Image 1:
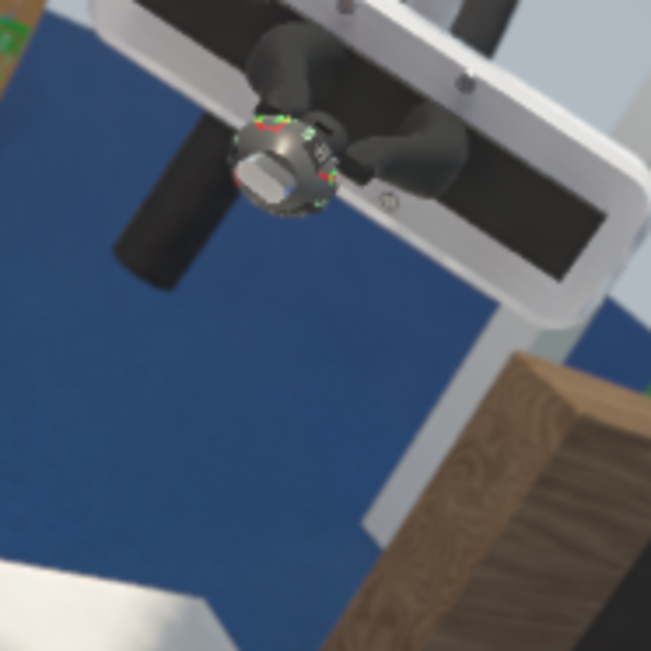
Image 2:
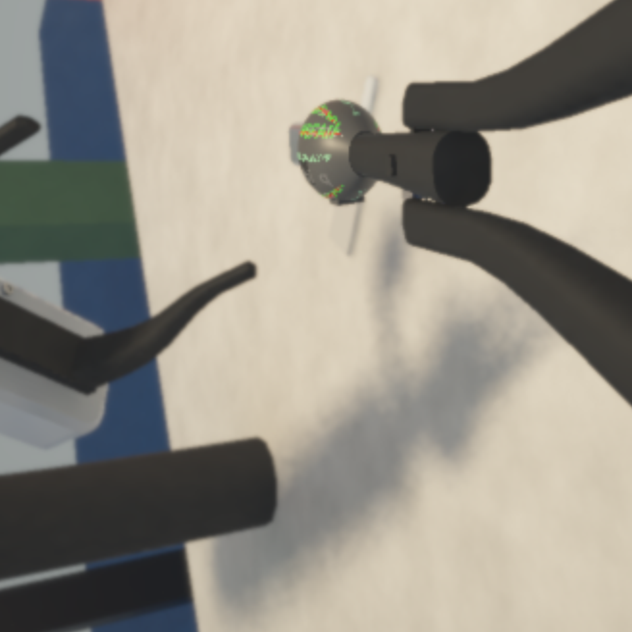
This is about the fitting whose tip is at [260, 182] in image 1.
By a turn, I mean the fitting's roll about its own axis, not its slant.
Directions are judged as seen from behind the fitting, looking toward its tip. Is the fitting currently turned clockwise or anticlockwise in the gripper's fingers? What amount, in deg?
4.5° anticlockwise
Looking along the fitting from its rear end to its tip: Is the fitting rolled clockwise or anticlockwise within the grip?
anticlockwise
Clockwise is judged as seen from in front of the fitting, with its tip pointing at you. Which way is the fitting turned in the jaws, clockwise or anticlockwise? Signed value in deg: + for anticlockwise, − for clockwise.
-4.5
